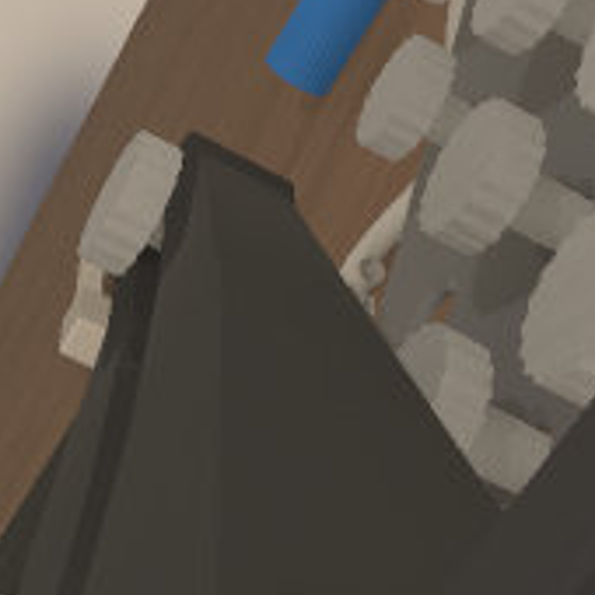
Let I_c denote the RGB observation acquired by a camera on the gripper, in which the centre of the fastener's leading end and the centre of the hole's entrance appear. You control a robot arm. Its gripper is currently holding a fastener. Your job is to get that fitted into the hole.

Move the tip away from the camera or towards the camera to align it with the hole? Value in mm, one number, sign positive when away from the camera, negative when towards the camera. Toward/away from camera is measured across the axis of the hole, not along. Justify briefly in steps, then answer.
Tip at (361, 320), hole at (430, 316)
Gap along the axis ≈ 8.0 mm
Pushed straight in, it lands at (424, 353)
Its miss has a component of 11.9 px towards the camera
Scale that way ≈ 3.35 px/mm
Offset = 11.9 / 3.35 = 3.6 mm
Final answer: +3.6
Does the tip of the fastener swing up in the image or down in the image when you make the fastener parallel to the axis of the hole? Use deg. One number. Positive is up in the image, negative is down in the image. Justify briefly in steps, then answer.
Tip at (361, 320)
20 mm back along its center line: (195, 236)
If it were straight, that would be at (195, 236)
The difference has a component of 0.0 px up in the image
At about 9.76 px/mm, that's 0.0 / 9.76 = 0.0 mm
Its tail end leans asin(0.0 / 20) = 0° that way
Final answer: 0
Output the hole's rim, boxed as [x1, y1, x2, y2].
[412, 286, 448, 345]
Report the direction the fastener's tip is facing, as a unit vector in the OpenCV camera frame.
[0.87, 0.45, 0.21]
